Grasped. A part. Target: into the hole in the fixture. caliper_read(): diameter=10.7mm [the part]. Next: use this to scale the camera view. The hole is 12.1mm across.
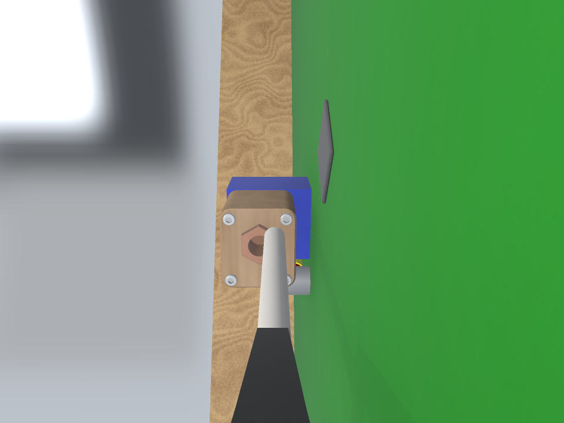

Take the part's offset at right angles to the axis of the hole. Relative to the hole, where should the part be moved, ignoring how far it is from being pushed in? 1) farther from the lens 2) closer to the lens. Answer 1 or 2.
1

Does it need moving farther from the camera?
Yes.

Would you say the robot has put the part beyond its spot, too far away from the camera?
No

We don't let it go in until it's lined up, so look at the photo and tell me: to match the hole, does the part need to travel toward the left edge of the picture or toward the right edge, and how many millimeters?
Toward the left edge, 7.8 mm
